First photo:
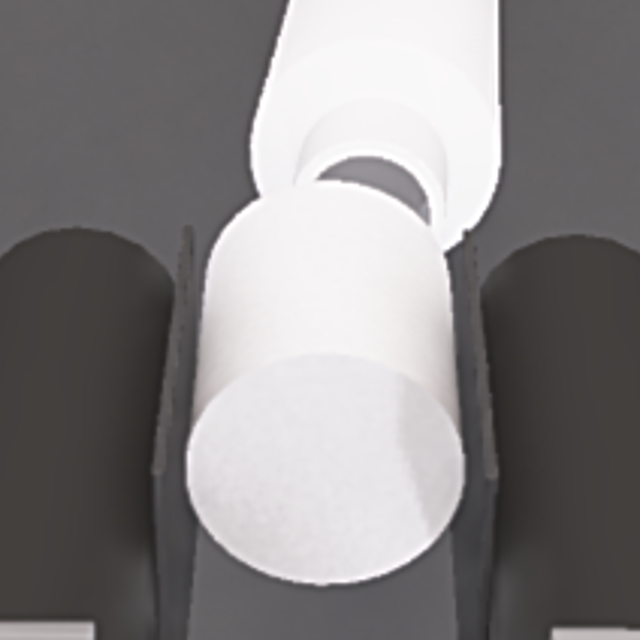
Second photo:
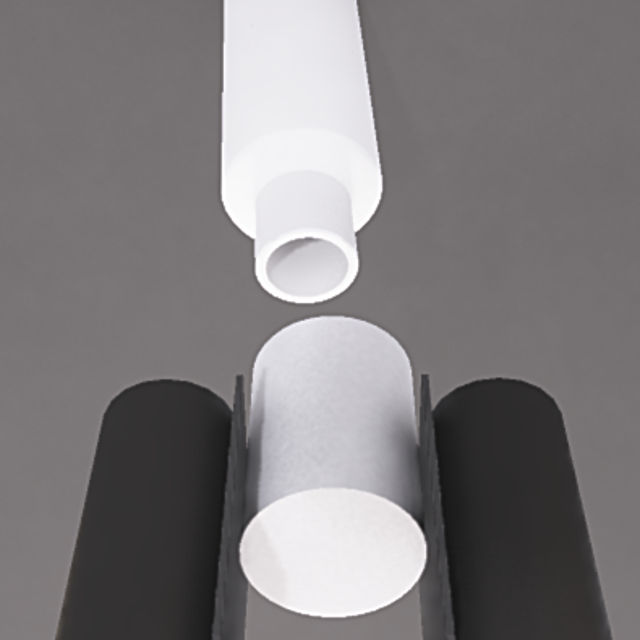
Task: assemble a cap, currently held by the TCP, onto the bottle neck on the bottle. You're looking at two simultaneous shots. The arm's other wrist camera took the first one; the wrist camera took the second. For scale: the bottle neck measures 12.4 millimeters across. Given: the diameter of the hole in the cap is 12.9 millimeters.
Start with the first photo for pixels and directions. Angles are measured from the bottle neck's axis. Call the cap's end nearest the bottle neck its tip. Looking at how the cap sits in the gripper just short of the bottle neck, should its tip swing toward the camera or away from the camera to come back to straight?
Its tip should swing 6° away from the camera.
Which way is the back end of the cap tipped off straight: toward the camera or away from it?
The back end is tipped away from the camera.
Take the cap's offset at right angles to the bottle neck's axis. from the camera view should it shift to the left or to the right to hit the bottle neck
to the right
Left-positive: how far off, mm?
2.1 mm
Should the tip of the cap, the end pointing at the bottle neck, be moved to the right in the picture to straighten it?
Yes
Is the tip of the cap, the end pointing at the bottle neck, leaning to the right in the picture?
No
